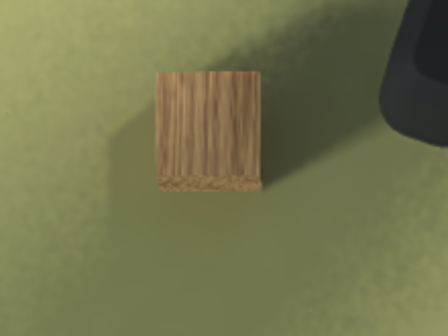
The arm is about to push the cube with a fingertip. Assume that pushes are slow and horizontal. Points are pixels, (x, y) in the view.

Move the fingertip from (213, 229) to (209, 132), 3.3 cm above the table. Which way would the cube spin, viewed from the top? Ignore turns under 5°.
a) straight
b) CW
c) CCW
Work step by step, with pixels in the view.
In the view, it goes mostly up.
The center of mass is at (209, 132). Projected to the push's height, it's at (208, 125).
The push's line passes through the center of mass.
Pushing up, through the center of mass, slides it with almost no turn.
Answer: a
